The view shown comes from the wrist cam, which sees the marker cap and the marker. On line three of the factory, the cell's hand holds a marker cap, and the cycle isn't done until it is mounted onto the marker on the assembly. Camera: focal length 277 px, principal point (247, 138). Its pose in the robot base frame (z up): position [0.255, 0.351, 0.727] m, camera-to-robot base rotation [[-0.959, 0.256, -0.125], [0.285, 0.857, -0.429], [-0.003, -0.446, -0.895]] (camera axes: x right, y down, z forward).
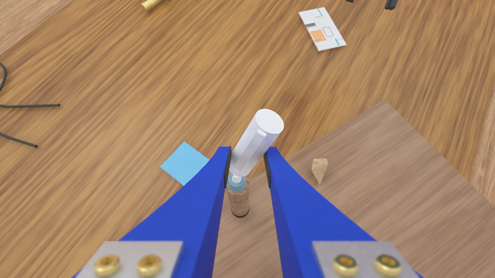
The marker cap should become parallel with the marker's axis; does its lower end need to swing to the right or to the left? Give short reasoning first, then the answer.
Lower end at (238, 165)
30 mm back along its center line: (257, 138)
If it were straight, that would be at (236, 145)
The difference has a component of 21.5 px to the right
At about 1.84 px/mm, that's 21.5 / 1.84 = 11.7 mm
Its upper end leans asin(11.7 / 30) = 23° that way, so its lower end points to the left
Answer: right
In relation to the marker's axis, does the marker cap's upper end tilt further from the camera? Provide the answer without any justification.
yes
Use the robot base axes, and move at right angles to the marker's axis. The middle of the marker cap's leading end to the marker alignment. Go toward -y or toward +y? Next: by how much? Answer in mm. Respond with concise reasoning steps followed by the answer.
Move to the right ≈ -2.2 mm, along [-0.98, 0.18, 0.00]
Move further from the camera ≈ -1.4 mm, along [-0.18, -0.98, 0.00]
y: -2.2 × 0.18 + -1.4 × -0.98 = 1.0 mm
Answer: 1.0 mm +y
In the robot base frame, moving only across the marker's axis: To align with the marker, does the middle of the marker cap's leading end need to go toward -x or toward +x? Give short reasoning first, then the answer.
Move to the right ≈ -2.2 mm, along [-0.98, 0.18, 0.00]
Move further from the camera ≈ -1.4 mm, along [-0.18, -0.98, 0.00]
x: -2.2 × -0.98 + -1.4 × -0.18 = 2.4 mm
Answer: +x
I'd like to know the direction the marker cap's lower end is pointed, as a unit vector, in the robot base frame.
[0.41, 0.07, -0.91]
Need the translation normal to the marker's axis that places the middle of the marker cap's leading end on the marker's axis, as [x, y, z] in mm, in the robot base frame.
[2.4, 1.0, 0.0]
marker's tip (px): (236, 175)
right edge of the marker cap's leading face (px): (250, 166)
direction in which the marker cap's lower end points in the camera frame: [-0.37, 0.57, 0.73]
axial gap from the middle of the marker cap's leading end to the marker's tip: 13.0 mm
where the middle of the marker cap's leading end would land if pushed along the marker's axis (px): (239, 172)
